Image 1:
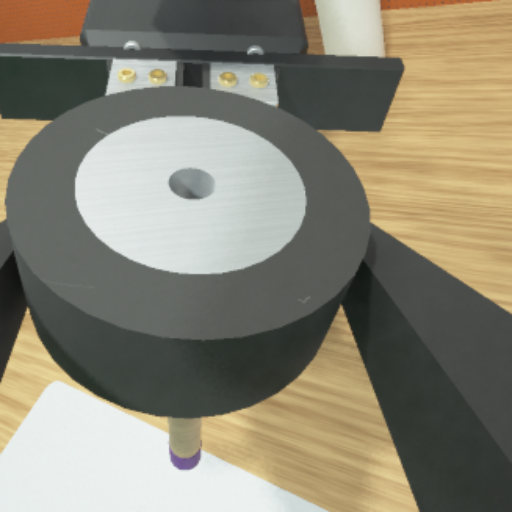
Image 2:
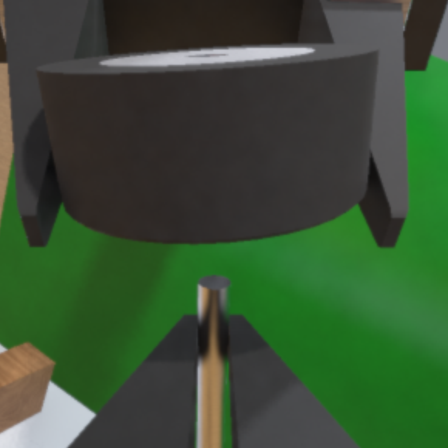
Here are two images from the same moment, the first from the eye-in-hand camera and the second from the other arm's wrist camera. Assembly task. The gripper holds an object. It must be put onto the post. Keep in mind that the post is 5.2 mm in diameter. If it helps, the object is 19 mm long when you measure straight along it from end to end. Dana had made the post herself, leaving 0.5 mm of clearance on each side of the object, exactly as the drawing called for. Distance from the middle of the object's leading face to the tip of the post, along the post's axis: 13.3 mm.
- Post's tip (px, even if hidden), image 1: x=182, y=295
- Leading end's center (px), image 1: x=182, y=274
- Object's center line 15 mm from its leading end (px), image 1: x=189, y=206
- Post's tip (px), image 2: x=214, y=282
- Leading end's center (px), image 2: x=213, y=190
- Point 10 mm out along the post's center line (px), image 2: x=215, y=222
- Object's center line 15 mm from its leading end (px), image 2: x=208, y=88
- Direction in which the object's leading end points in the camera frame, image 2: [0.05, 0.87, 0.49]
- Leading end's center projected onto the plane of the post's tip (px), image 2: x=212, y=267
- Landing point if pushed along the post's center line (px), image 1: x=183, y=322

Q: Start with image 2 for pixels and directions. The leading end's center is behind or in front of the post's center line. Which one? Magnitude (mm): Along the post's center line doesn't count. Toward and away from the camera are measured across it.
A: Behind, 5.7 mm

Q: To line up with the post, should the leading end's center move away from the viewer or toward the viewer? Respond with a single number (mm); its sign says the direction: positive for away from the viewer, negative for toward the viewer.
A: -5.7

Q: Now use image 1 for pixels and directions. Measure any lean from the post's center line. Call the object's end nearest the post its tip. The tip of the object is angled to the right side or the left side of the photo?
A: It is angled to the left side.
